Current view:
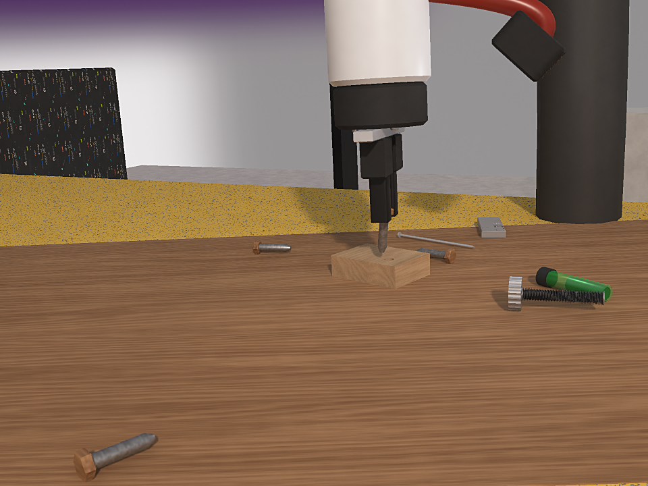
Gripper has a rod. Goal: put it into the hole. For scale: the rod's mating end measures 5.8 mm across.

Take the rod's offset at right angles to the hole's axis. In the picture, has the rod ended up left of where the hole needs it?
Yes
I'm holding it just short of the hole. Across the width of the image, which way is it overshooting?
To the left.
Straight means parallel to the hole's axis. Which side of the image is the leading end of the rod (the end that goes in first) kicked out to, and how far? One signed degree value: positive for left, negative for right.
5.2°
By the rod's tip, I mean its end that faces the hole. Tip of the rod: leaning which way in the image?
Left
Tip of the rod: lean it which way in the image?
Right
